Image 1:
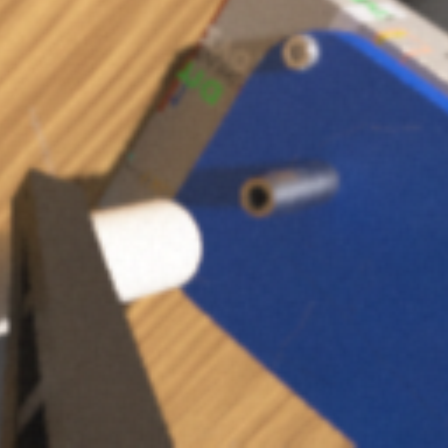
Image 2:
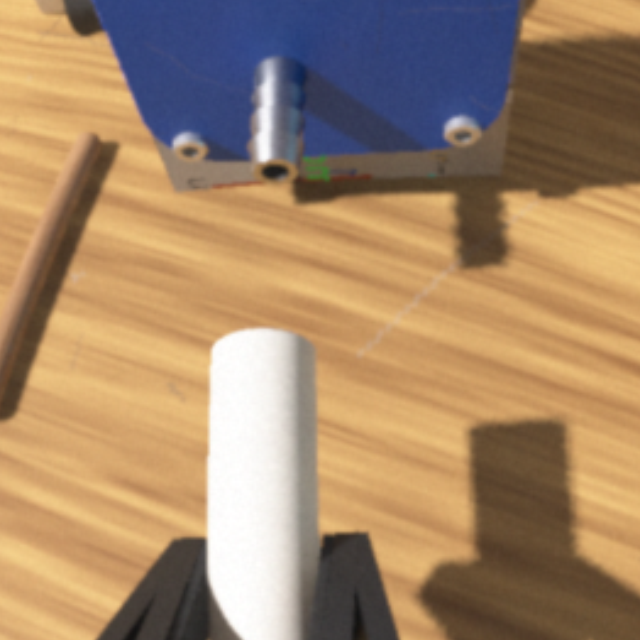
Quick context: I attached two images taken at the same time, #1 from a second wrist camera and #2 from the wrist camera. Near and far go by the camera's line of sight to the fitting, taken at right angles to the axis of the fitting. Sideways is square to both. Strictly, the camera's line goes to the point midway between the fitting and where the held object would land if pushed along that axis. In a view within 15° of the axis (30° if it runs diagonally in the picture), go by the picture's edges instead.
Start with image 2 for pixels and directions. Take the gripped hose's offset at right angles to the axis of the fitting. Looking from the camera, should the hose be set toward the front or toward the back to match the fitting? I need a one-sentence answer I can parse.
It should be set toward the back.
